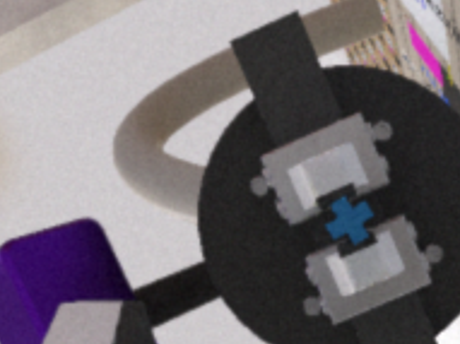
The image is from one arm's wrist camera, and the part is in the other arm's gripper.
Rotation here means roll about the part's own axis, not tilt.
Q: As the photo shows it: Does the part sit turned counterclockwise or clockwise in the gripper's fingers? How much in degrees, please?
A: counterclockwise, 8 deg

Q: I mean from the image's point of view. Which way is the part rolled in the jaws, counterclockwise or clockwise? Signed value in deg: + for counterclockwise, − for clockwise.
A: 8

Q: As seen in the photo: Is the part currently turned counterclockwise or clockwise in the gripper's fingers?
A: counterclockwise

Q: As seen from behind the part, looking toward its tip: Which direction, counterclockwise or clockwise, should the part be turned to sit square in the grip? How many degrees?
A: counterclockwise, 8 deg
